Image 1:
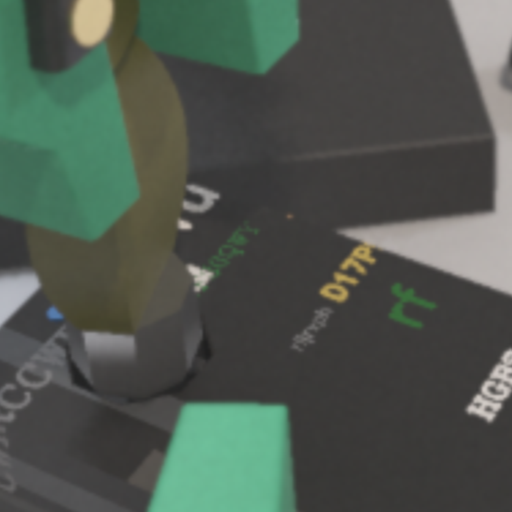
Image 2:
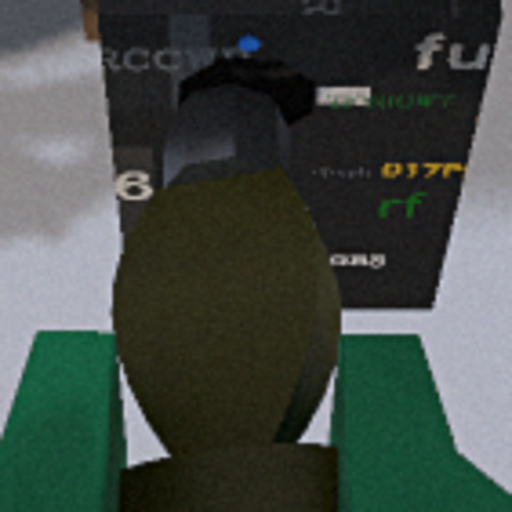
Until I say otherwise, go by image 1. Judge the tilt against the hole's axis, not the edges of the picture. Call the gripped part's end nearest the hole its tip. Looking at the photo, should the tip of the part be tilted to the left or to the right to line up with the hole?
To the left.
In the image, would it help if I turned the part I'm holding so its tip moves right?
No
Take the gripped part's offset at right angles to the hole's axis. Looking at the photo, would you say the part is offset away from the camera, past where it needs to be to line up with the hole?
No
